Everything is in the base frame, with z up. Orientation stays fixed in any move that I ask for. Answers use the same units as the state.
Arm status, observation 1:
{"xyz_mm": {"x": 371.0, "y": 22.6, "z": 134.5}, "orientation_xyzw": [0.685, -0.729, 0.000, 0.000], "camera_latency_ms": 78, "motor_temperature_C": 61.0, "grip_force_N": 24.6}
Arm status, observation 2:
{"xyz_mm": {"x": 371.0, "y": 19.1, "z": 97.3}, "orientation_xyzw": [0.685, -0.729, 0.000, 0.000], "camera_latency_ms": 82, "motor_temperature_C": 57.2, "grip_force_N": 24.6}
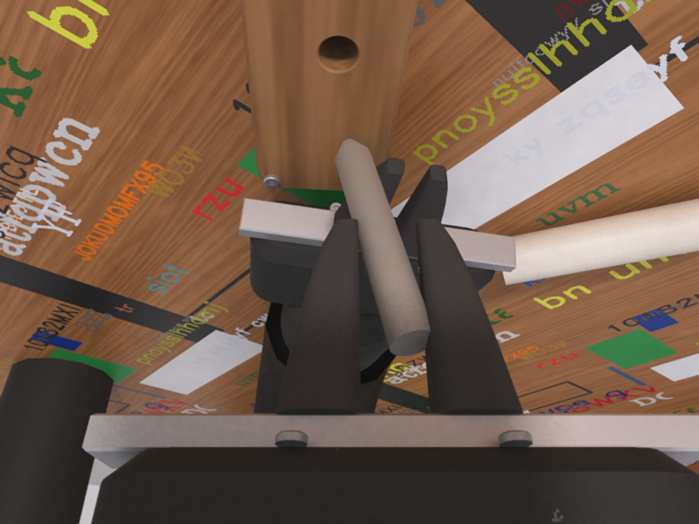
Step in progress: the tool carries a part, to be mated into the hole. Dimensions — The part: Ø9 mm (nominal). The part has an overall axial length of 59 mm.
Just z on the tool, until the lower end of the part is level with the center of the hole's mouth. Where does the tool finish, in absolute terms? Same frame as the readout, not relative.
{"x": 371.0, "y": 19.1, "z": 59.6}
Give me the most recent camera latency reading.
82 ms
